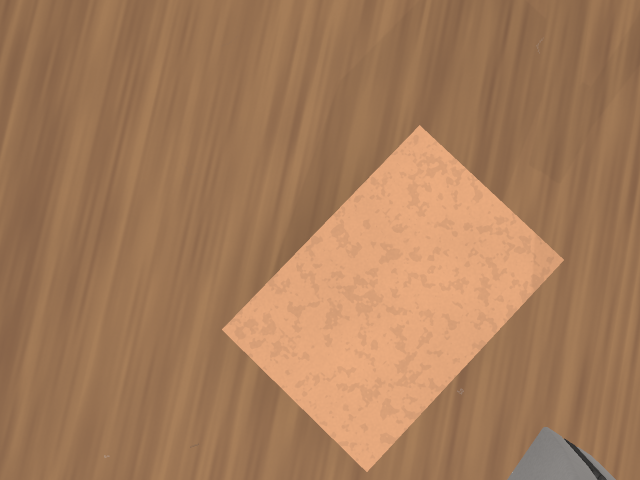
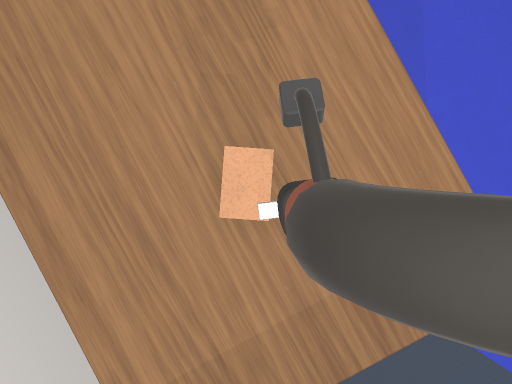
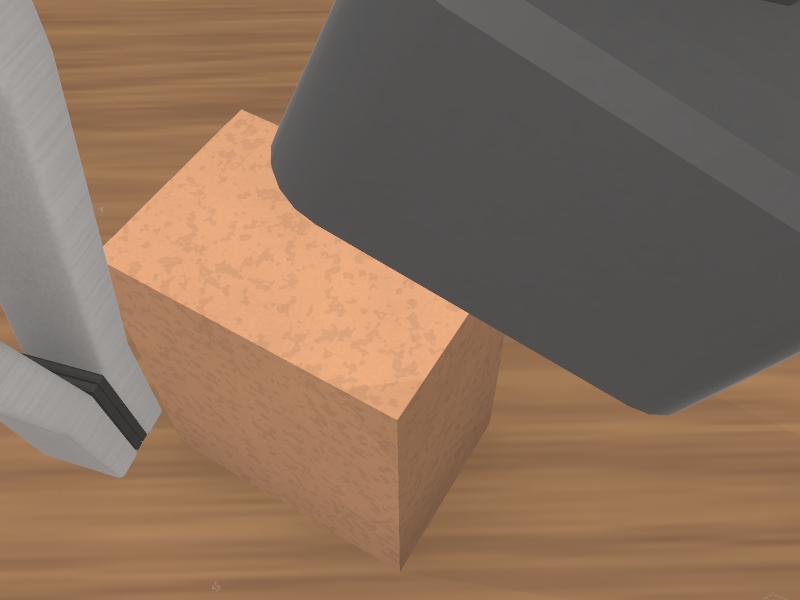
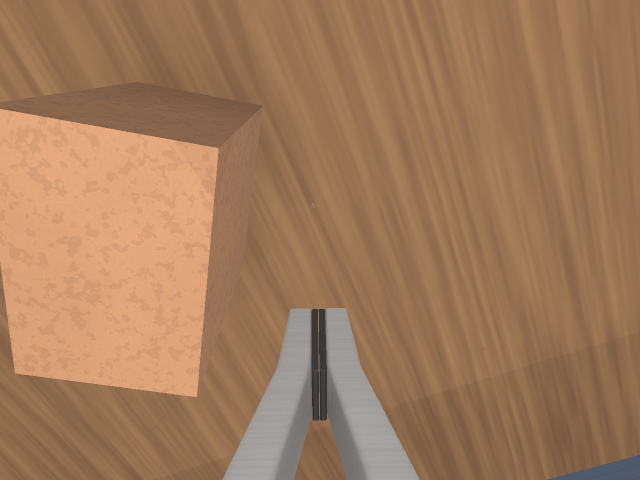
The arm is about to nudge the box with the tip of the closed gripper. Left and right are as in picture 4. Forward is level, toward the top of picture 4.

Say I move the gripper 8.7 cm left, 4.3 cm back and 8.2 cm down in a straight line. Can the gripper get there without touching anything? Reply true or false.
false
